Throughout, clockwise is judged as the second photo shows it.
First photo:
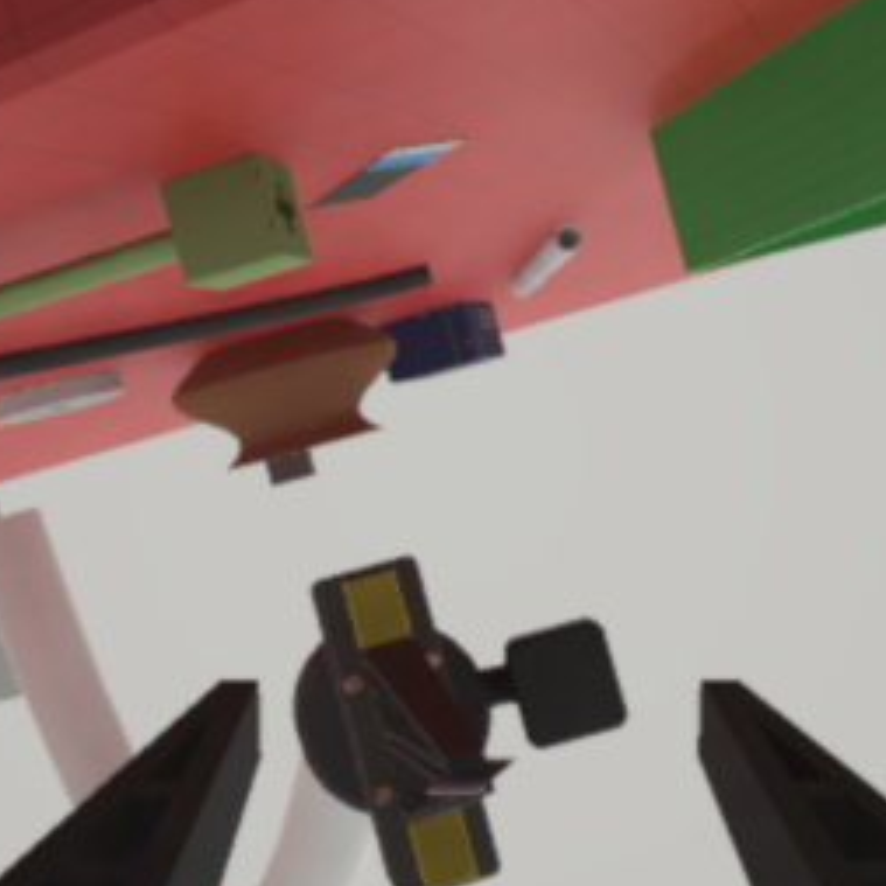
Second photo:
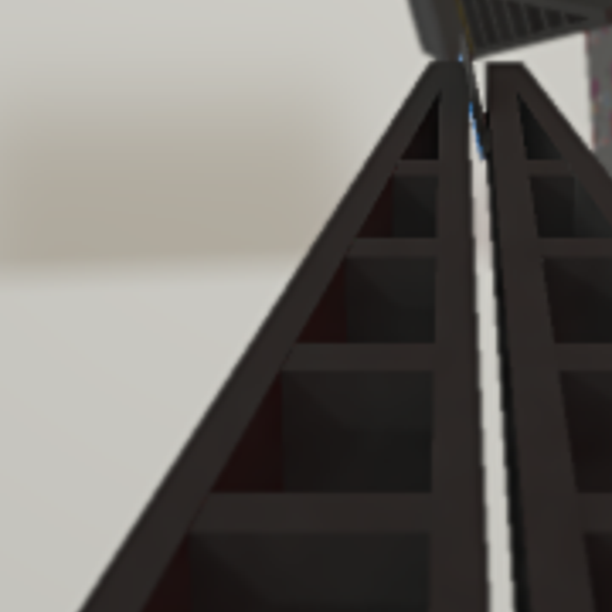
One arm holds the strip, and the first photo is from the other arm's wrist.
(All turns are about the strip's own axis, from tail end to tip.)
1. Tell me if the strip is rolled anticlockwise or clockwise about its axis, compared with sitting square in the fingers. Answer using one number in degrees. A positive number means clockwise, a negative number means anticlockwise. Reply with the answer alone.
-12.2

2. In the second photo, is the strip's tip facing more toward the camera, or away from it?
Away

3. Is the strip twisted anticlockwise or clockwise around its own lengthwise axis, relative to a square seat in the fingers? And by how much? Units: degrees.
12.2° anticlockwise
